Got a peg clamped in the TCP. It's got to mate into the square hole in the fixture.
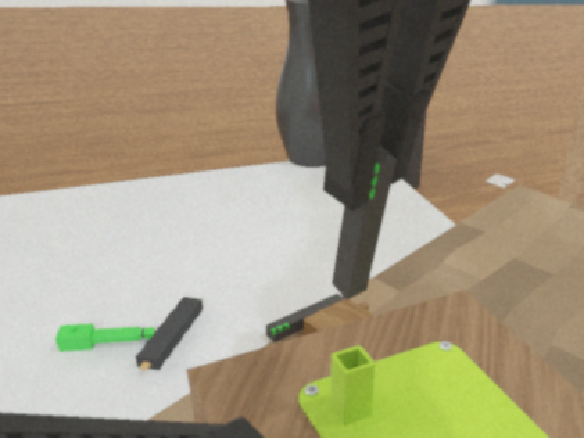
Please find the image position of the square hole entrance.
[353, 359]

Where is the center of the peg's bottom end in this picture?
[348, 288]

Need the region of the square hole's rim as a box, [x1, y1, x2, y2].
[335, 348, 370, 370]

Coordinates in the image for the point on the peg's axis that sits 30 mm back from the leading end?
[363, 214]

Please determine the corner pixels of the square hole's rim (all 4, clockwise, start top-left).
[335, 355], [358, 348], [370, 362], [347, 370]

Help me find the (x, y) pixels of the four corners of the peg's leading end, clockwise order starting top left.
[333, 285], [350, 277], [363, 291], [346, 299]

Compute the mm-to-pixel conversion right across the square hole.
3.2

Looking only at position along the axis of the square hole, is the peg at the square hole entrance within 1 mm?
no

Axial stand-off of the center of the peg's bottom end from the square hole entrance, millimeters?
24.4 mm

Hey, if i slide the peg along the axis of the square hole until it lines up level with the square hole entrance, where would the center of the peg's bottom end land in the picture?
[347, 351]

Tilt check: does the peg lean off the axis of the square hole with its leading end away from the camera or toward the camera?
away

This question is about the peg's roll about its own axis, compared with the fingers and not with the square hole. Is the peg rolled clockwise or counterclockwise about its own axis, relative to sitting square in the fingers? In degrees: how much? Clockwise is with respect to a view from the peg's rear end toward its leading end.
clockwise, 12°

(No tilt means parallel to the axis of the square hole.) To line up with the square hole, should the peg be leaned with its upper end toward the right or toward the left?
Its upper end should be leaned toward the left.

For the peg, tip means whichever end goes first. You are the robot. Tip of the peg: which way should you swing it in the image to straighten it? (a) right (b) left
a

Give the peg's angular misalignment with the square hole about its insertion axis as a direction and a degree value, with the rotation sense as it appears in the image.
anticlockwise 11 deg

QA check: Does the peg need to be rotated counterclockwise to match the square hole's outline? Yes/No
No

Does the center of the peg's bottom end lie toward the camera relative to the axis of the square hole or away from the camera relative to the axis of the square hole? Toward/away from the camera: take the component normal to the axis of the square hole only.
away

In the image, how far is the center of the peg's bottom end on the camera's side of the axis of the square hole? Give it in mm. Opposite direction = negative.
-4.0
